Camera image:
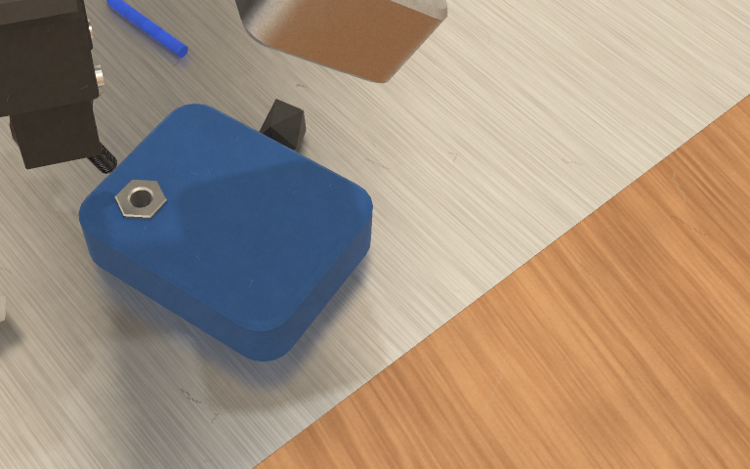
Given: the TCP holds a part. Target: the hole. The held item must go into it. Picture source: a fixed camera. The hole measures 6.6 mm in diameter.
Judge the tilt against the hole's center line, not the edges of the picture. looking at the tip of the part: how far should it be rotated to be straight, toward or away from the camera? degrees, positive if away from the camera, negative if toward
-6°
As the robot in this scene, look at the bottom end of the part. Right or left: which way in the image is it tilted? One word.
right
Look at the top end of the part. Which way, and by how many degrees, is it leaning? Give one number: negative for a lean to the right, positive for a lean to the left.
+18°
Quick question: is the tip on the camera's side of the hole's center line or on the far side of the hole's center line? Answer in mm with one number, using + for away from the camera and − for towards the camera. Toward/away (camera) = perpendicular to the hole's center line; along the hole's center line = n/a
4.7
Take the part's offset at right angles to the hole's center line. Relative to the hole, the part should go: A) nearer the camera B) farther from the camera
A
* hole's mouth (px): (140, 197)
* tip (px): (108, 165)
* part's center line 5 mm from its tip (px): (100, 157)
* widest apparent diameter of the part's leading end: 20 px
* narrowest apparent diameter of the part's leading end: 16 px
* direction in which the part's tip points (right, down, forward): [0.30, 0.39, 0.87]
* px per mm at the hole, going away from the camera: 2.7
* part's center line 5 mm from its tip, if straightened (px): (105, 154)
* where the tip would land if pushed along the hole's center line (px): (114, 190)
